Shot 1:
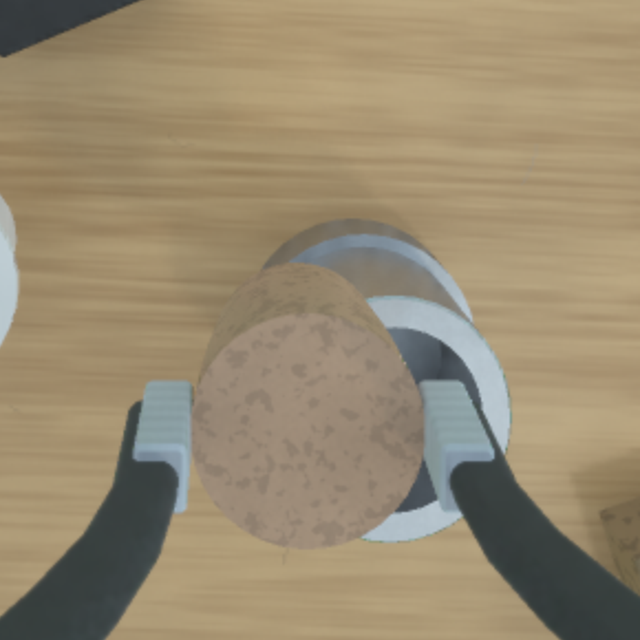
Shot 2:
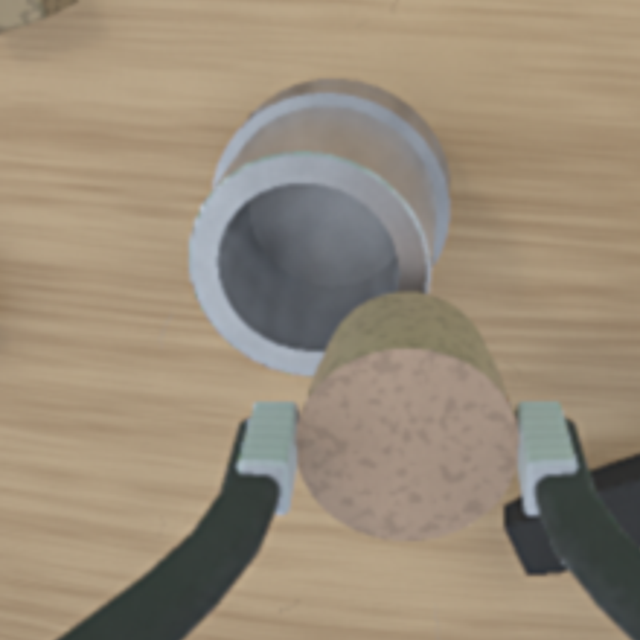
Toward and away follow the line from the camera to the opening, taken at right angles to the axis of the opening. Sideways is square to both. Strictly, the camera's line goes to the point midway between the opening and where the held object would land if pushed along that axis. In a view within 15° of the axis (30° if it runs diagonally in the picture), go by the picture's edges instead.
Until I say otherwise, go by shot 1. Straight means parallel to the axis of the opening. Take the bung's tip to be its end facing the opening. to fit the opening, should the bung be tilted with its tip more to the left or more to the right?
left
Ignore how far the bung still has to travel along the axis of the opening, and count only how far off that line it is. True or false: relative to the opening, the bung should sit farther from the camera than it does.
True
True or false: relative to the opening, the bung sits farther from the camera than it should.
False
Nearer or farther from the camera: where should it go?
farther
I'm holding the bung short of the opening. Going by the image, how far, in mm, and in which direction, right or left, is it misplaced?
8.7 mm, left
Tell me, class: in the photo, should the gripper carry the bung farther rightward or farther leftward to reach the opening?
It should carry it farther rightward.
